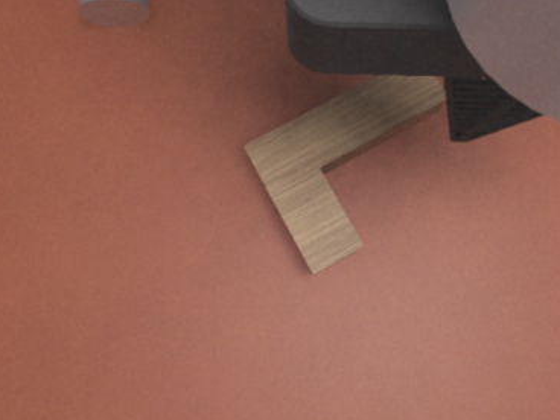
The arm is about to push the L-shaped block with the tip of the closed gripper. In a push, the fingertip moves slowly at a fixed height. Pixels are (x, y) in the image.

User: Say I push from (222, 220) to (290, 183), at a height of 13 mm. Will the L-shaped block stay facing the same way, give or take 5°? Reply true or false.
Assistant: true
